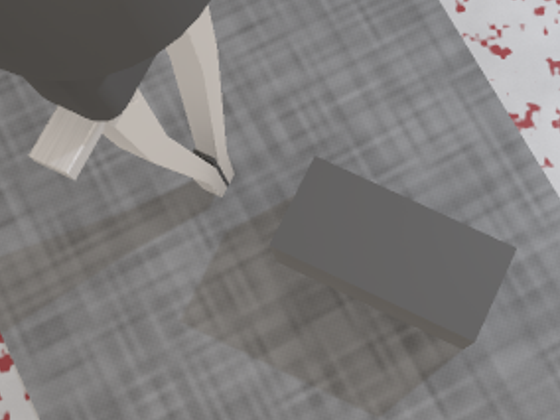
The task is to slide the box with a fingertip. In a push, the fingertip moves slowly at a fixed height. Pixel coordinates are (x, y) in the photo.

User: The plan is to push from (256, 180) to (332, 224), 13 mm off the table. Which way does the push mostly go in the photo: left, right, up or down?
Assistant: right

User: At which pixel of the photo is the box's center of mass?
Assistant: (391, 255)

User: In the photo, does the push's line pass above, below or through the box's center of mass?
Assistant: Through it

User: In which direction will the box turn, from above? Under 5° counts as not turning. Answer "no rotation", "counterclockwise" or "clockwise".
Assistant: no rotation
